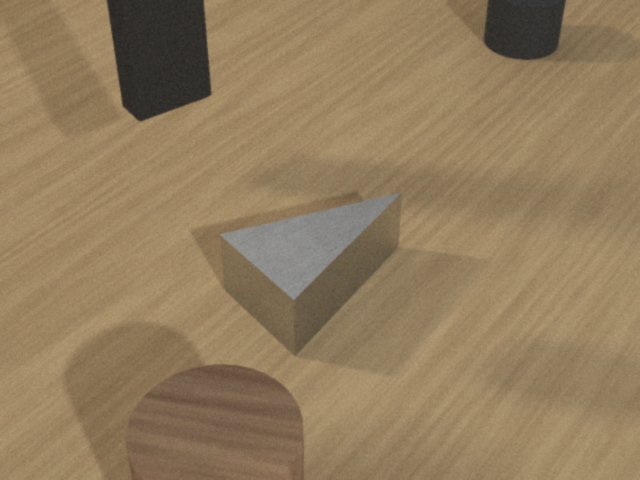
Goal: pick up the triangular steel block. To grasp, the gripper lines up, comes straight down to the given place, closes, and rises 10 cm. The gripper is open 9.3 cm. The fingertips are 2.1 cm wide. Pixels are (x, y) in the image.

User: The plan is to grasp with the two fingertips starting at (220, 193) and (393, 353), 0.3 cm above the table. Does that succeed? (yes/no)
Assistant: yes
